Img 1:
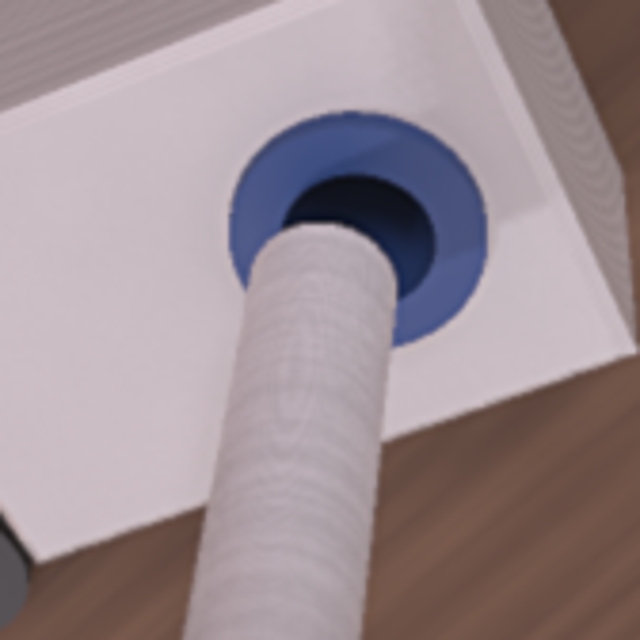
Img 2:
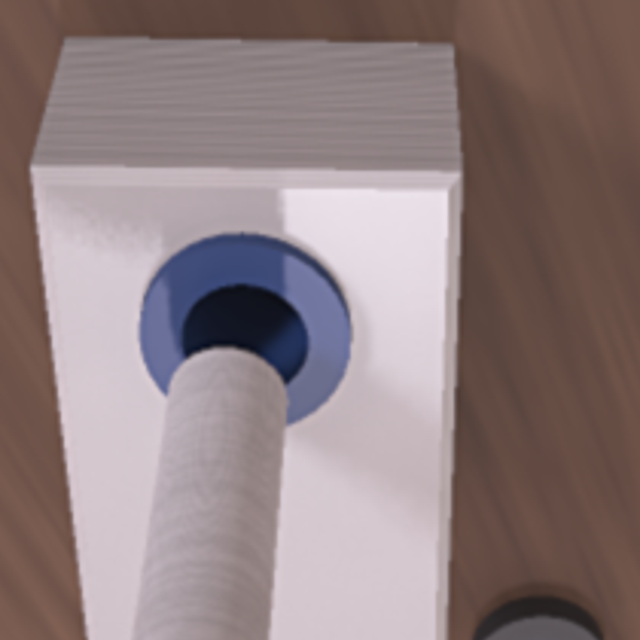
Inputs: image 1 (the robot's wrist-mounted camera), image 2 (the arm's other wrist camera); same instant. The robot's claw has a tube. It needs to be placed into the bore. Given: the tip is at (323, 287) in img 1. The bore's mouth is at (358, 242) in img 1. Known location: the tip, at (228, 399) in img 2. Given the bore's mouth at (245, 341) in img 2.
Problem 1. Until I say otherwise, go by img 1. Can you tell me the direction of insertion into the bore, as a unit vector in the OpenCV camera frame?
[-0.03, -0.69, 0.73]
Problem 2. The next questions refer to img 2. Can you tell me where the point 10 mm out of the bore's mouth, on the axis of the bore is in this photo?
(240, 397)
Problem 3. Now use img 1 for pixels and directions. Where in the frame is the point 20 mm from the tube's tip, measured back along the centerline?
(300, 443)
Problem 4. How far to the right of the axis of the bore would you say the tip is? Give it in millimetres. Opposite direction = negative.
-2.4
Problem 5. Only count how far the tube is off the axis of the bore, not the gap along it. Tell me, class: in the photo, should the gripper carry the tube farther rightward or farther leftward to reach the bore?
It should carry it farther rightward.
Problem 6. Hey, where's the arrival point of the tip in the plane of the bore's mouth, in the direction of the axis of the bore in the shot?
(327, 237)
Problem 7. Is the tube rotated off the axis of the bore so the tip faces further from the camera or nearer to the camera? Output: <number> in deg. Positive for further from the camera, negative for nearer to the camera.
-0.3
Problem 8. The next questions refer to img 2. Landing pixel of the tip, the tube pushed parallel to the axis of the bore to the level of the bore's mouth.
(232, 360)
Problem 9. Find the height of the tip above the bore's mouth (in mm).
7.2 mm
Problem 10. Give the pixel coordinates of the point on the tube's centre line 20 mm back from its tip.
(213, 530)
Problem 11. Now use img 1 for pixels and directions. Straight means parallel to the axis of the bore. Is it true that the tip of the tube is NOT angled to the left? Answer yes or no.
yes
